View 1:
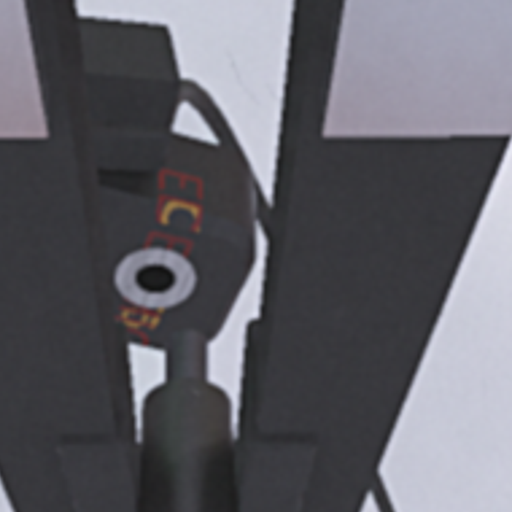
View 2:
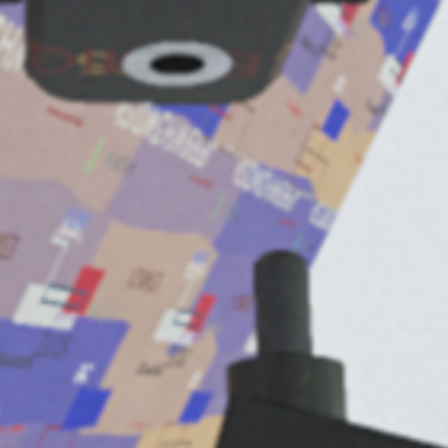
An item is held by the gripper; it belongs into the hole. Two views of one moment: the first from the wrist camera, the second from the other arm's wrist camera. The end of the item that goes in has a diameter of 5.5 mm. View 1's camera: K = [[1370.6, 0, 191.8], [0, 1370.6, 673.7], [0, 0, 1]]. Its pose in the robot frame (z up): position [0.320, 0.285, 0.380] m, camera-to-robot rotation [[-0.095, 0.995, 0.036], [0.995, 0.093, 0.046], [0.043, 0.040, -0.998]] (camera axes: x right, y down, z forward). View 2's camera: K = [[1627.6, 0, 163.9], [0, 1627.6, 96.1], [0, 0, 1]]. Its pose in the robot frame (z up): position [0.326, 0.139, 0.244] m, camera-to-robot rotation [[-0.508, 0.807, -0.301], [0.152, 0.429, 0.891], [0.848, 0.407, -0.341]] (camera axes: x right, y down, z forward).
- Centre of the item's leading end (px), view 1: (186, 340)
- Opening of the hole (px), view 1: (155, 278)
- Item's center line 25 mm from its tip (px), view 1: (187, 501)
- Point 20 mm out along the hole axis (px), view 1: (154, 390)
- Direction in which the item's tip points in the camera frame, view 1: [-0.01, -0.88, 0.48]
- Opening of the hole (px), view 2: (177, 64)
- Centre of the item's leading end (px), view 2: (280, 255)
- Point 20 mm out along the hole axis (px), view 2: (180, 255)
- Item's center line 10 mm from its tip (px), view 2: (284, 356)
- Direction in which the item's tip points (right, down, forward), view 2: [-0.02, -0.93, 0.38]
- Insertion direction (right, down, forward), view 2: [-0.02, -0.93, 0.38]
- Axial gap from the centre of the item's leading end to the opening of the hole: 19.5 mm
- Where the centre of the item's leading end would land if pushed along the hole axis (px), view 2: (272, 70)
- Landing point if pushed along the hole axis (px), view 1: (185, 228)
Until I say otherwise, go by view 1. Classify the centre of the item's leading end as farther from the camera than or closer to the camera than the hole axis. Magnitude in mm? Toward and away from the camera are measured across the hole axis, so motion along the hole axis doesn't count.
Closer, 9.0 mm
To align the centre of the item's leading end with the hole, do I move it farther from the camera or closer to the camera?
Farther
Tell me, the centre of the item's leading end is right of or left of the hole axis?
Right
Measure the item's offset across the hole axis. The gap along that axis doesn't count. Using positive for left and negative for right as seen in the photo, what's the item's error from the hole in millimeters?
-4.1 mm
